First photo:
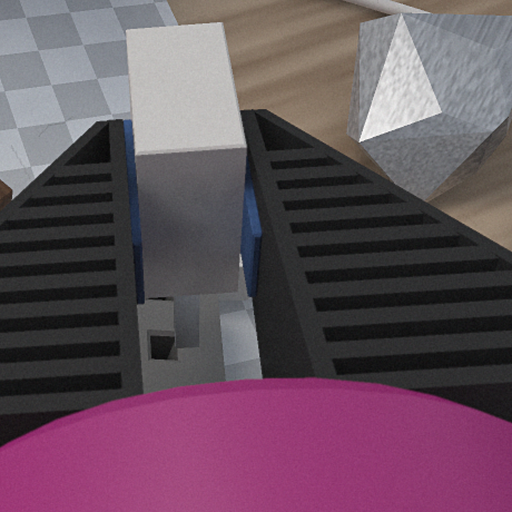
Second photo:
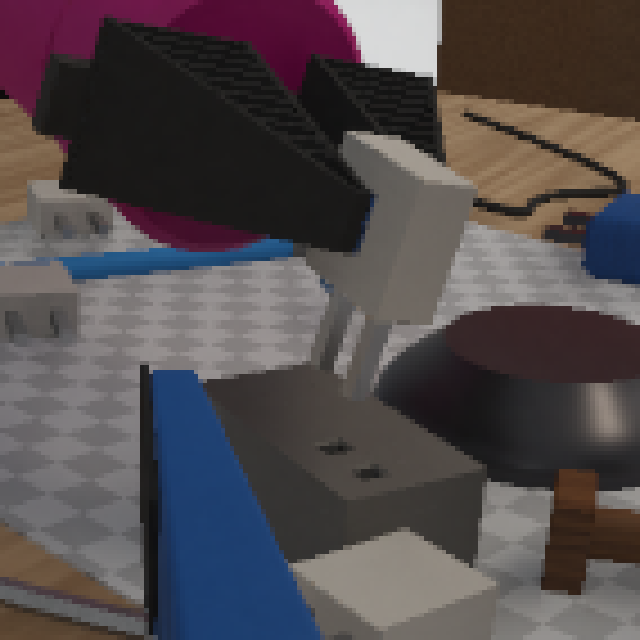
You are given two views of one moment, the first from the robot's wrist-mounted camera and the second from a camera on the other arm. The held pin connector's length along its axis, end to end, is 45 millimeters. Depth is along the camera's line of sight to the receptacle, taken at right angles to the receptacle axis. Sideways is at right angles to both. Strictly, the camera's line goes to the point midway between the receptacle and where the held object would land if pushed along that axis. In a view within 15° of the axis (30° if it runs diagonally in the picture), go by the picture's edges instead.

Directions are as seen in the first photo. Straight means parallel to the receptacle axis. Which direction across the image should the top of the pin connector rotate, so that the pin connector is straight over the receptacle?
Right
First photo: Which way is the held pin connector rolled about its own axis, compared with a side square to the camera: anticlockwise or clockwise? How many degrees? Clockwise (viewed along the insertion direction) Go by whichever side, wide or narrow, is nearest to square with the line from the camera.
anticlockwise, 5°
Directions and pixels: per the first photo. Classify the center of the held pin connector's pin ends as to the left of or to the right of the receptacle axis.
right
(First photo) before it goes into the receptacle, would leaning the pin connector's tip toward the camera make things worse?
yes
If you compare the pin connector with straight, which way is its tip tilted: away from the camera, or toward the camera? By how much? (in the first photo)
Toward the camera, 4 degrees
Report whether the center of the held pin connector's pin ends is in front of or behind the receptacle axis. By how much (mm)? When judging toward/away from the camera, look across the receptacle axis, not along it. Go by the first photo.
in front, 6 mm
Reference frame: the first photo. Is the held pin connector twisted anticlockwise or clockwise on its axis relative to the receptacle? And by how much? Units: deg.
anticlockwise, 1°
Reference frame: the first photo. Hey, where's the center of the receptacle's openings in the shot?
(163,315)
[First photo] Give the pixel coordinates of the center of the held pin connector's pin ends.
(183,309)
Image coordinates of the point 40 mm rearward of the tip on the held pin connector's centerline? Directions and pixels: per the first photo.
(182,114)
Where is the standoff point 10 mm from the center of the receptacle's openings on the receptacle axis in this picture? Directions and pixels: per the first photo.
(174,285)
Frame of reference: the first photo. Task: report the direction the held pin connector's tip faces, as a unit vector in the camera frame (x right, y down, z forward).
[0.07, 0.64, 0.76]
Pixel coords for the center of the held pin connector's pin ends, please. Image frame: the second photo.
(335,381)
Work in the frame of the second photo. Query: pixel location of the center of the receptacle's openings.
(350,458)
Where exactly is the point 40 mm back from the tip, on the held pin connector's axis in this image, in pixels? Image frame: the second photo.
(402,183)
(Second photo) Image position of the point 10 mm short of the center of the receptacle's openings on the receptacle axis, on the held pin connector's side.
(354,409)
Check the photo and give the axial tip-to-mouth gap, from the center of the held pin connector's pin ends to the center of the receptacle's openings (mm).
13 mm
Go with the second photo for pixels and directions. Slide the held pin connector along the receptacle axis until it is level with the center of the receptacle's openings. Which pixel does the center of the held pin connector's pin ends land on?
(331,445)
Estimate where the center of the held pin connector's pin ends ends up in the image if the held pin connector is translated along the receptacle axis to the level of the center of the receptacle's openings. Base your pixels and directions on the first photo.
(166,348)
